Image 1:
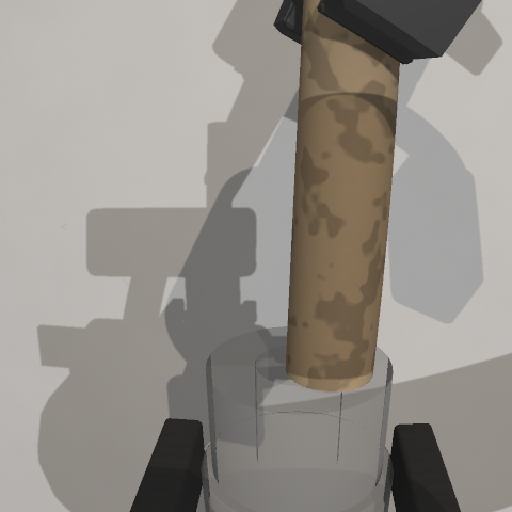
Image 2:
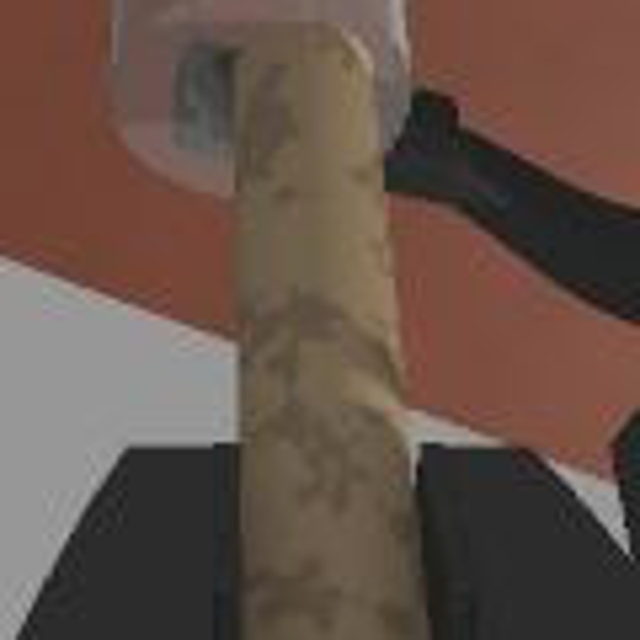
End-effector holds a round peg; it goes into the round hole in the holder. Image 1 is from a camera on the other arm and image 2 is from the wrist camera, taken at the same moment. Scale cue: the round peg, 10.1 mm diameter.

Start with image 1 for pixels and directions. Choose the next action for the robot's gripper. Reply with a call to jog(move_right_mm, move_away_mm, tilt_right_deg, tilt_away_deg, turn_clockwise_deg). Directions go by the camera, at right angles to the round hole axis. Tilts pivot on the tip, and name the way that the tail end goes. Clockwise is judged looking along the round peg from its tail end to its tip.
jog(-3.5, 2.0, -2, -1, 0)
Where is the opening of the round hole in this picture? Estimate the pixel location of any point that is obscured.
(299, 363)
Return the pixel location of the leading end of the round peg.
(329, 370)
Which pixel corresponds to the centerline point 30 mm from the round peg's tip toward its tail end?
(347, 102)
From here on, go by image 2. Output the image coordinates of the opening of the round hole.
(260, 97)
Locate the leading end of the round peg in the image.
(302, 74)
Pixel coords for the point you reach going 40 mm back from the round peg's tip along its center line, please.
(330, 572)
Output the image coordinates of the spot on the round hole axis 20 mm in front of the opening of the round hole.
(266, 318)
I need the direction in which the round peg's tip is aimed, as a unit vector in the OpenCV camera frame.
[0.00, -0.61, 0.80]
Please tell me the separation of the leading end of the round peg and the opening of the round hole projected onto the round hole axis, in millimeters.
0.3 mm
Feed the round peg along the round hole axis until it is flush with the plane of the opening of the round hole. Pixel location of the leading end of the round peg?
(302, 71)
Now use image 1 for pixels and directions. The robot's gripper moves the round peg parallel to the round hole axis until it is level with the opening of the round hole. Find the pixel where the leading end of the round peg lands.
(329, 372)
